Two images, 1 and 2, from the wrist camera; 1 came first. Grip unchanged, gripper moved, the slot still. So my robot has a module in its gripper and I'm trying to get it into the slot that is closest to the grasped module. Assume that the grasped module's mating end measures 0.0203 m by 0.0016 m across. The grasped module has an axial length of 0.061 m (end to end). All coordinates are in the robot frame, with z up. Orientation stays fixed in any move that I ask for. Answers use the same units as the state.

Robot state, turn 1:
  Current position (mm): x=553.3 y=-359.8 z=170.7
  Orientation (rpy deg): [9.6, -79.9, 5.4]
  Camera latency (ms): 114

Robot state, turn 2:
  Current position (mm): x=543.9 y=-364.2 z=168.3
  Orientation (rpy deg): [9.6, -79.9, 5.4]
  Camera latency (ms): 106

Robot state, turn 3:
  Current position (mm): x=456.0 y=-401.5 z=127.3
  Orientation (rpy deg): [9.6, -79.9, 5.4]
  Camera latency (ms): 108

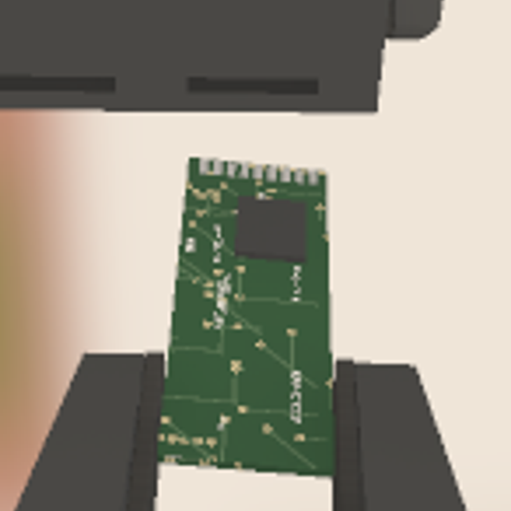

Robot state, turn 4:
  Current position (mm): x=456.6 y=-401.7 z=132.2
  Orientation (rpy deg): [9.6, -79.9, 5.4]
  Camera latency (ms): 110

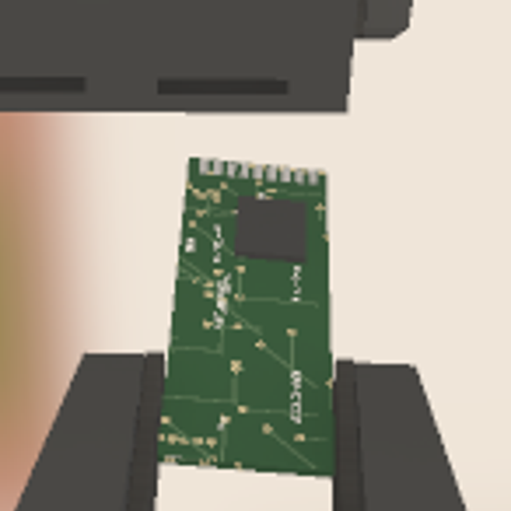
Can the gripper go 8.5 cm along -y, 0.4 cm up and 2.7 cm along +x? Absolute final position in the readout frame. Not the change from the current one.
x=483.6 y=-486.7 z=136.2
